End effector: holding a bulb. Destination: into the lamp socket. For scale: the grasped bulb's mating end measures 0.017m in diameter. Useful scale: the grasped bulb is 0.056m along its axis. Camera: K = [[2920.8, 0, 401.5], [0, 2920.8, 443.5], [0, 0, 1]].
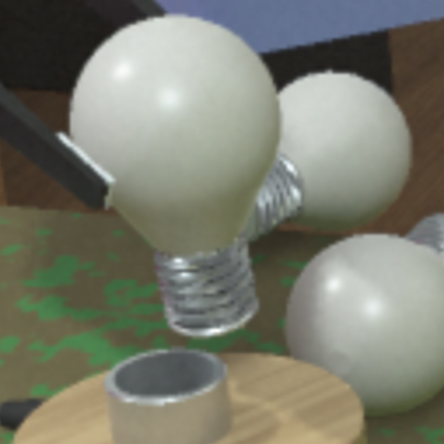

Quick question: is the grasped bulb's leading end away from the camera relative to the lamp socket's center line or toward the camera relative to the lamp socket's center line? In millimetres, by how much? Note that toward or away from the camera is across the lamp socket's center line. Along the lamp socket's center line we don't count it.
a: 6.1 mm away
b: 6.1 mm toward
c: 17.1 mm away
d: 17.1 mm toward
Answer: c
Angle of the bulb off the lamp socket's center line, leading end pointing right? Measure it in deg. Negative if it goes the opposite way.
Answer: 3.2
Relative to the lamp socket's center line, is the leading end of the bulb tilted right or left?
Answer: right
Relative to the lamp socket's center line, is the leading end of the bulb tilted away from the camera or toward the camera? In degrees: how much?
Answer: away, 4.9 deg
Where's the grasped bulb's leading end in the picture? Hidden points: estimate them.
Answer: [212, 314]
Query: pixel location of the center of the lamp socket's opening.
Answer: [164, 374]
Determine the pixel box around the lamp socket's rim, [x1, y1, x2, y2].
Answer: [113, 351, 216, 396]
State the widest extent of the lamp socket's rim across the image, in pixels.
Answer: 103 px
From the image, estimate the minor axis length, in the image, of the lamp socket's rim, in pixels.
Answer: 43 px
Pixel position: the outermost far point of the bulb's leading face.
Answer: [209, 294]
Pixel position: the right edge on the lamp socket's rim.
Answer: [215, 367]
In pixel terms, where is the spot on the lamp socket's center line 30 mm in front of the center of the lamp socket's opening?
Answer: [143, 214]
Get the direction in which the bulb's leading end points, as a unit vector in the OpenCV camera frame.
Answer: [0.13, 0.84, 0.53]
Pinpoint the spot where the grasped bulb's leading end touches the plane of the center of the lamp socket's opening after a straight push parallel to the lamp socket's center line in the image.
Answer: [214, 326]
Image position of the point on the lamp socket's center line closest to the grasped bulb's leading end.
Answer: [163, 361]
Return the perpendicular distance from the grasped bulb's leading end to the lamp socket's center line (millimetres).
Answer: 19.7 mm
